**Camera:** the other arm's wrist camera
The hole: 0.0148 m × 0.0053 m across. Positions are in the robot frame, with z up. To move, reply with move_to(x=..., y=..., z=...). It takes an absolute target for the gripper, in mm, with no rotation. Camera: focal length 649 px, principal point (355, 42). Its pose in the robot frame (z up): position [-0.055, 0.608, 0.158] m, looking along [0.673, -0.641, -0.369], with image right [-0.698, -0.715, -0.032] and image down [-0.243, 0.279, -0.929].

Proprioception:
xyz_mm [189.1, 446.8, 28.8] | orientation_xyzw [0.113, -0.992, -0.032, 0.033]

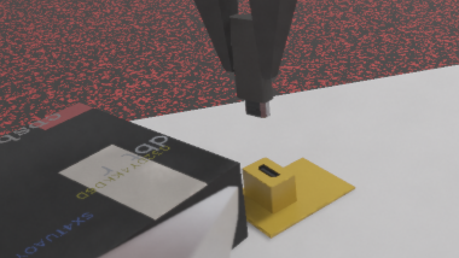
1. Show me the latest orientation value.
[0.113, -0.992, -0.032, 0.033]

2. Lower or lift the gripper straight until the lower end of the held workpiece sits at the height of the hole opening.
move_to(x=189.1, y=446.8, z=-2.5)
